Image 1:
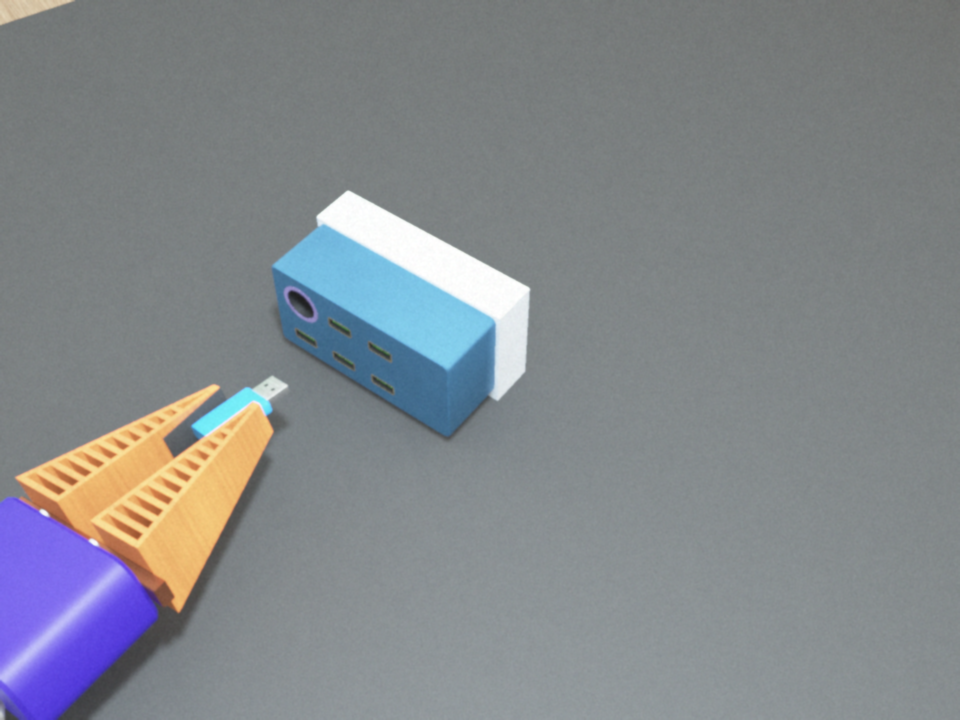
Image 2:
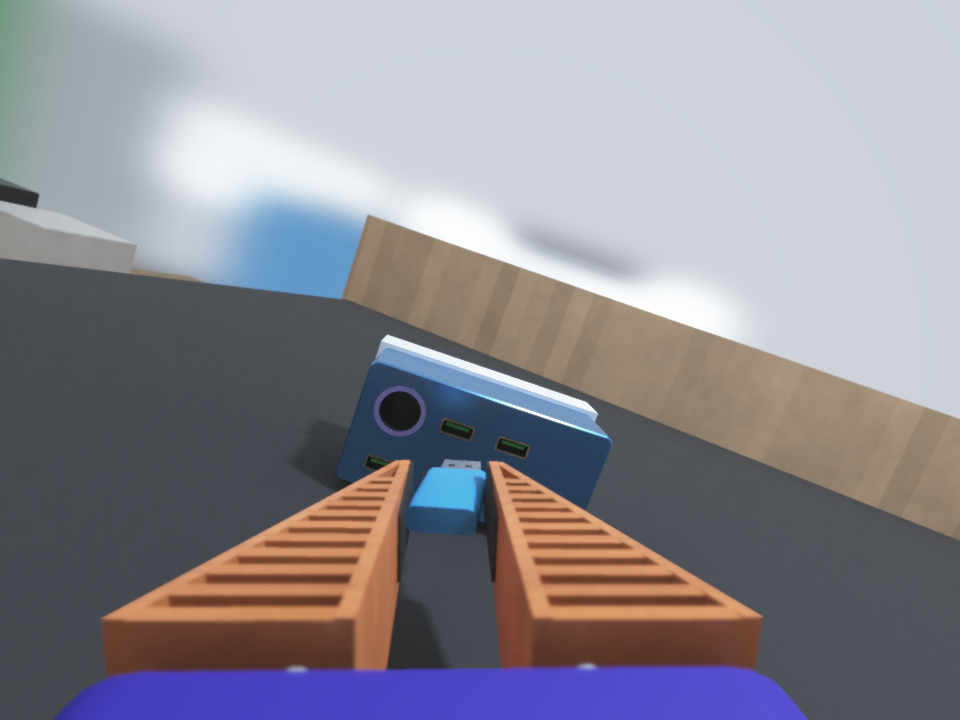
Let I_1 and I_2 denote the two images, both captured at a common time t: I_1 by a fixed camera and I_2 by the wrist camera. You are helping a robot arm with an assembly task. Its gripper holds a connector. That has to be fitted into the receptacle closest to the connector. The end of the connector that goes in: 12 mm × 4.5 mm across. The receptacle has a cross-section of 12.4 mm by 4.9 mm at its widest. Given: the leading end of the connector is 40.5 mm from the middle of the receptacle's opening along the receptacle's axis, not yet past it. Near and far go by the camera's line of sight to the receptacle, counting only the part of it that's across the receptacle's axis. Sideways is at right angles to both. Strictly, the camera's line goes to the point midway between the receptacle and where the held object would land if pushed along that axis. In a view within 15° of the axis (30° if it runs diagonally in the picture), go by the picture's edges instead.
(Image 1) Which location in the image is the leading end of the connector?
(281, 384)

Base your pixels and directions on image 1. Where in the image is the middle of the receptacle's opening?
(339, 327)

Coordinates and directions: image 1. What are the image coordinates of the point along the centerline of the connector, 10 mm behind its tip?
(263, 396)

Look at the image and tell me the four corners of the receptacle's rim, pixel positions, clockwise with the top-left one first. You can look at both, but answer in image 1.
(328, 318), (349, 330), (350, 337), (329, 325)

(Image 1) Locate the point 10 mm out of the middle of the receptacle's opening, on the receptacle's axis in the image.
(325, 341)

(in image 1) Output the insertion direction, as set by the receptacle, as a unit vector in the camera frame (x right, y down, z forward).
[0.60, -0.61, 0.52]

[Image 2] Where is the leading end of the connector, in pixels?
(462, 466)

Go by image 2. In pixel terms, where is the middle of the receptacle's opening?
(456, 429)

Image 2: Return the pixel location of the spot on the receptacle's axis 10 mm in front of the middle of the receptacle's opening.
(457, 437)

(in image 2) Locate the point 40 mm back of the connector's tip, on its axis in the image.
(441, 517)

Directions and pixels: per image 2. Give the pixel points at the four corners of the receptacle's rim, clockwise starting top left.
(444, 419), (473, 428), (469, 440), (440, 430)

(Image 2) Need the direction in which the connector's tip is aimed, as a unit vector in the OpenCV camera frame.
[0.08, -0.11, 0.99]

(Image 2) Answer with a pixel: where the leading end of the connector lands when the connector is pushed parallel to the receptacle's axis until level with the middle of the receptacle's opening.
(461, 429)

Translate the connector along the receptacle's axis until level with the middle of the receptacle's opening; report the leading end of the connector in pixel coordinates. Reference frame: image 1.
(342, 328)

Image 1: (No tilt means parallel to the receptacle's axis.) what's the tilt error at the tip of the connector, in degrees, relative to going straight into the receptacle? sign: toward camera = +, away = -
+5°

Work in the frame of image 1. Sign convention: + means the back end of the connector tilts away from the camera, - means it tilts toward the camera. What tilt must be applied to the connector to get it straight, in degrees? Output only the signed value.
-5

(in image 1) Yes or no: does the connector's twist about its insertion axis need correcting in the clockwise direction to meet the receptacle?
Yes

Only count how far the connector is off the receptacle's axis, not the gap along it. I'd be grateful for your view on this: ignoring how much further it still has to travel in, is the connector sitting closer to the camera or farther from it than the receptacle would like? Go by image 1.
closer

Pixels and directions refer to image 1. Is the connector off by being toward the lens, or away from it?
Toward the lens, 1.3 mm.

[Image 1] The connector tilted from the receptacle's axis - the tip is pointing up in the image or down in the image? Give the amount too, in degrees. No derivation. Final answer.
down, 7°

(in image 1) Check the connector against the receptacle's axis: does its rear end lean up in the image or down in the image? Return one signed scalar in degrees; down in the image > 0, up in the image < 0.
-7
